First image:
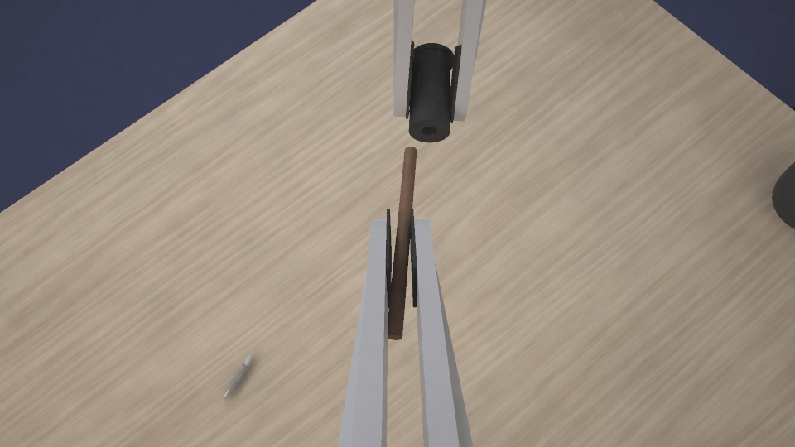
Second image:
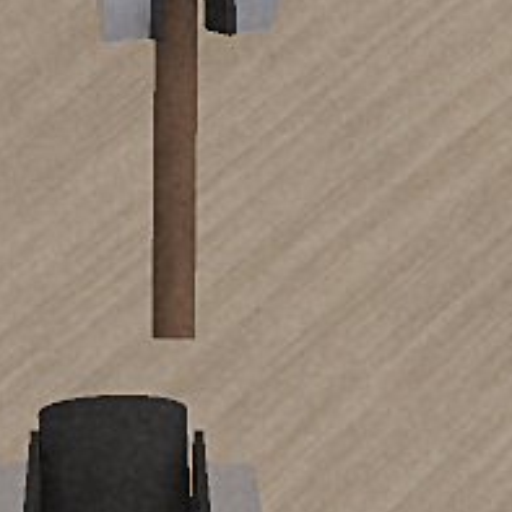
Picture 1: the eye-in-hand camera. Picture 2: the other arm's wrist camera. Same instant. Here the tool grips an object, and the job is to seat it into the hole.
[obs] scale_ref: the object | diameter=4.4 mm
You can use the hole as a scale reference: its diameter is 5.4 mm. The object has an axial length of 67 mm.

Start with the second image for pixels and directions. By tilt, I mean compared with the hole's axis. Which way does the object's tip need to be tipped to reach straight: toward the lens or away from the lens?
Toward the lens, by 12°.
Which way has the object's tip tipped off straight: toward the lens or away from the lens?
Away from the lens, by 12°.
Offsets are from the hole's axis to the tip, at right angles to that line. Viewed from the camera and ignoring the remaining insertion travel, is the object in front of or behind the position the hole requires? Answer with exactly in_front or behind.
behind
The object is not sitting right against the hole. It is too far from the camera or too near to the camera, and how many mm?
Too far from the camera, by 1.0 mm.
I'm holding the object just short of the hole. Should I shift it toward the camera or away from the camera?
I should shift it toward the camera.
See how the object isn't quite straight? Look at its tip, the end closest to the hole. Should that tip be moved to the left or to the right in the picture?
Right
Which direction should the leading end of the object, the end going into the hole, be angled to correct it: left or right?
right
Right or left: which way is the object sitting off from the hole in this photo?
right
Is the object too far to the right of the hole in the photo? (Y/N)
Y
